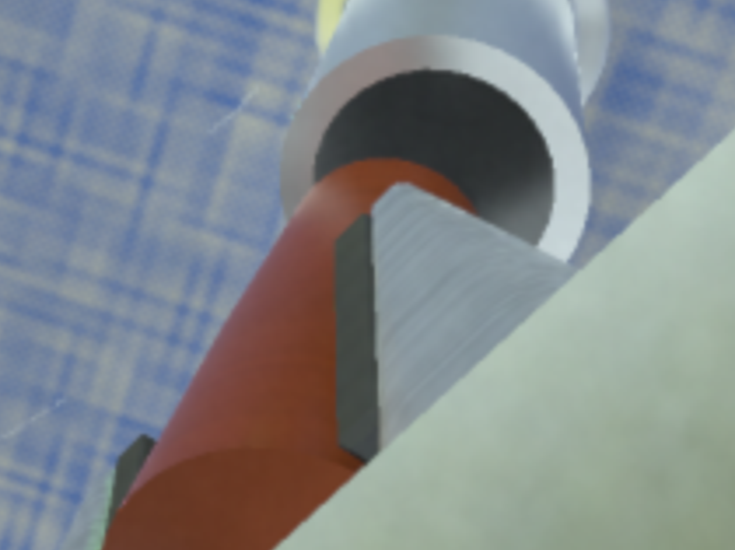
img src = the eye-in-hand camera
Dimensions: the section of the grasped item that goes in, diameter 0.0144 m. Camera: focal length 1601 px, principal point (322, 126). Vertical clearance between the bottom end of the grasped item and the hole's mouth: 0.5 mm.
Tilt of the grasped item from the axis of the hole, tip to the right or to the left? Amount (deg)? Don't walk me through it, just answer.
2° right
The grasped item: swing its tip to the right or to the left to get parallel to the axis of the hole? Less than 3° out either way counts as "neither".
neither
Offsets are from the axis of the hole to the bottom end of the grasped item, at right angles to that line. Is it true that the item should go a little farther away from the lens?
No
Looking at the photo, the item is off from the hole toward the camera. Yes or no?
No
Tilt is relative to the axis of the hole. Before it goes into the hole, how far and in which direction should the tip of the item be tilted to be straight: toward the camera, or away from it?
3° away from the camera
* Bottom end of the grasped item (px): (387, 252)
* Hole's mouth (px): (433, 186)
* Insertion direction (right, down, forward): [0.12, -0.30, 0.95]
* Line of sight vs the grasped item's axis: 25°
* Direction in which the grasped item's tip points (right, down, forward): [0.17, -0.33, 0.93]
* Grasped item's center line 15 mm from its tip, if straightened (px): (364, 356)
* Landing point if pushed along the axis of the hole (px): (388, 249)
